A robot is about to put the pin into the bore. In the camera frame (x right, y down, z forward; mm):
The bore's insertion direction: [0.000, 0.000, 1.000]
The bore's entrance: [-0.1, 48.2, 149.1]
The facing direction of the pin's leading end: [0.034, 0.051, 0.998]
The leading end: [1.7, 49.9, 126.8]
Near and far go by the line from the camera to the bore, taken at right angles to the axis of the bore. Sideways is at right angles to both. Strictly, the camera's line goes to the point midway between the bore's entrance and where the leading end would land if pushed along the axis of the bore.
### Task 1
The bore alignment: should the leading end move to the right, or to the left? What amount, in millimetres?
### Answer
2 mm left
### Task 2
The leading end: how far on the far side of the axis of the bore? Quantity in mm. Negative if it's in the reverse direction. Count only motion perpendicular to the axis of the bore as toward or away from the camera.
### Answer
2
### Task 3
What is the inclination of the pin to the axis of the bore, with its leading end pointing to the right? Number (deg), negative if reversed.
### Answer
2
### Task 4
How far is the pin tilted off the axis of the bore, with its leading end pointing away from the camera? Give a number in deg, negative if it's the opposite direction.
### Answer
3
